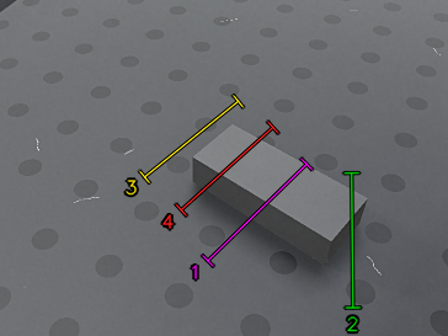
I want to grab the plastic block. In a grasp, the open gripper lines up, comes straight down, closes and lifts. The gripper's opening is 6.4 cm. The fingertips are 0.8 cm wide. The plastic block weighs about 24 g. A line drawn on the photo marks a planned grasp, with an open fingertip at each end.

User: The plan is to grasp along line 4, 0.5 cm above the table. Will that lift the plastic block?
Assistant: Yes
